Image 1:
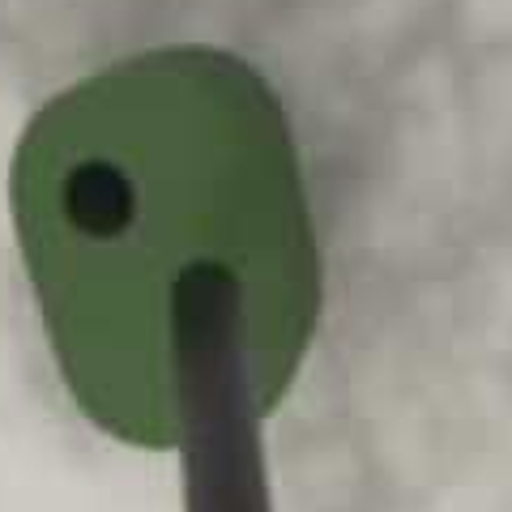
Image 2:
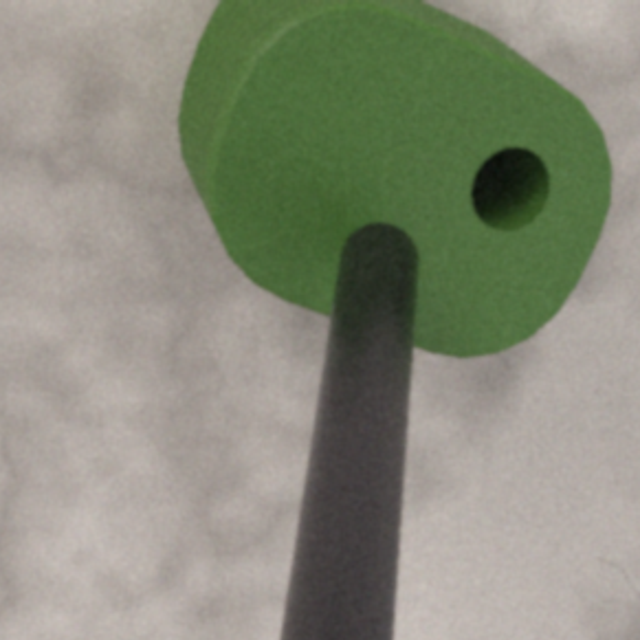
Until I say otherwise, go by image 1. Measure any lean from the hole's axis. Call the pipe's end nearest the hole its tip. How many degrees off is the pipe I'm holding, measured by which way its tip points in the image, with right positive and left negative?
-14°
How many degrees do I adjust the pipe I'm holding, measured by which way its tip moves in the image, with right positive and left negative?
14°
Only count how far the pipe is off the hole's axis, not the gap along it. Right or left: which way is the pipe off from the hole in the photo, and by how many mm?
Right, 12.3 mm
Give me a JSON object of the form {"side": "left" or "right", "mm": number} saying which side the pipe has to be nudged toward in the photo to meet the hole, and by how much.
{"side": "left", "mm": 12.3}
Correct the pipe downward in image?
No
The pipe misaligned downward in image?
Yes
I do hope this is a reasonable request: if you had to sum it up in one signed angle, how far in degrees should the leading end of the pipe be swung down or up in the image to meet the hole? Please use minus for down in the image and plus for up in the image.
-9°
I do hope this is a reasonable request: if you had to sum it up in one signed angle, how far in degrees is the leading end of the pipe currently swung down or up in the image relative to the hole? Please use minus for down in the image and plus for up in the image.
+9°
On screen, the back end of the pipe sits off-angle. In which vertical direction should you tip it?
Up
